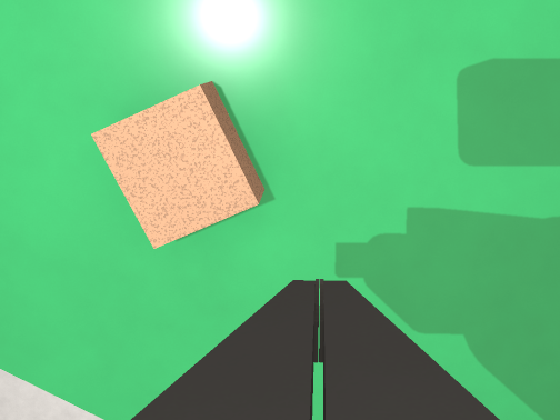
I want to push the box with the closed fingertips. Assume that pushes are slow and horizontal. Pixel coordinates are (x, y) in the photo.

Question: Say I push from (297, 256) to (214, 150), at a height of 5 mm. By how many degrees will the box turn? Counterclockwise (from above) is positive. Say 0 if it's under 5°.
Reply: 24
